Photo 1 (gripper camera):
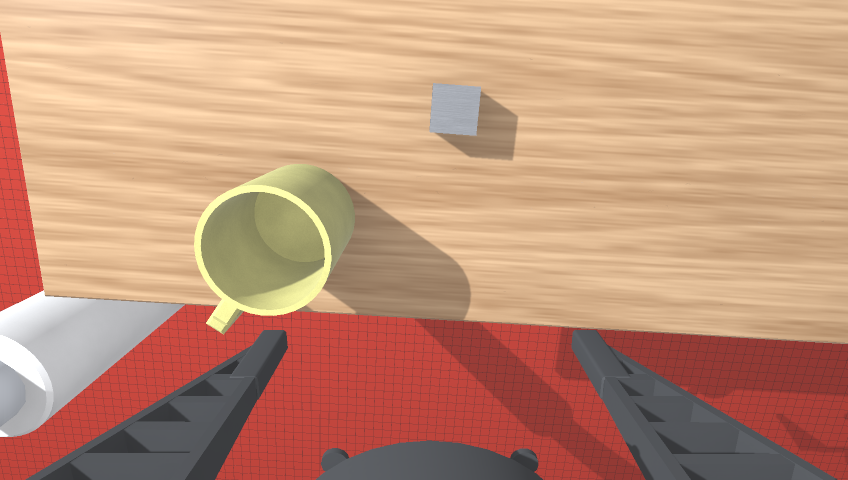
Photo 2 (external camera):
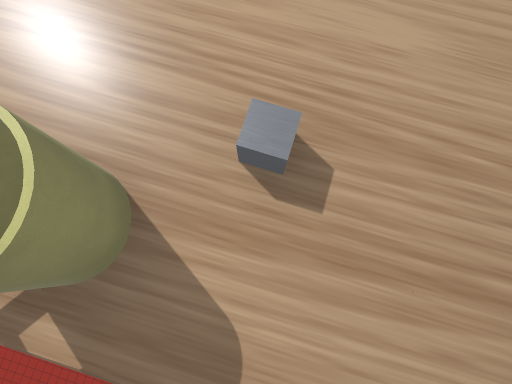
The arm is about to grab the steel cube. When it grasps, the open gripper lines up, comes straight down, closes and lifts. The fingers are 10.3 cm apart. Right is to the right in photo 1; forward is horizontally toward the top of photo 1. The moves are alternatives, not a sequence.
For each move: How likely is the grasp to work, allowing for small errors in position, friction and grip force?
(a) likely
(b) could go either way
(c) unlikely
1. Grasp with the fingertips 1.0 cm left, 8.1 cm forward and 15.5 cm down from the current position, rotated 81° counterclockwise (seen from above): c
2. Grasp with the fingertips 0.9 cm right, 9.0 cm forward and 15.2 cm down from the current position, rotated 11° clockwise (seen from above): b
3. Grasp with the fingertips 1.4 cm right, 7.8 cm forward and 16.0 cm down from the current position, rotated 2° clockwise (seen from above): a
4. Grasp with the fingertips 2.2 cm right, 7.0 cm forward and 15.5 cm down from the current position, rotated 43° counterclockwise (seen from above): c
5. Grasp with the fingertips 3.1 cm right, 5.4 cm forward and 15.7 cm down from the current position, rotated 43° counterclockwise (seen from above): c
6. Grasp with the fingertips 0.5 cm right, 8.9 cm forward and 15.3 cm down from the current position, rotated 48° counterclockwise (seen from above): c
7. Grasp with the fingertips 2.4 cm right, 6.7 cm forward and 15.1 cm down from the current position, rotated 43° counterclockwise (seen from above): c
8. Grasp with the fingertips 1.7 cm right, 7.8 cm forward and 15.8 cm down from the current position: a
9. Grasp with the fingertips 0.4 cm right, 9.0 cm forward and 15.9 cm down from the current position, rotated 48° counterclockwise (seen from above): c
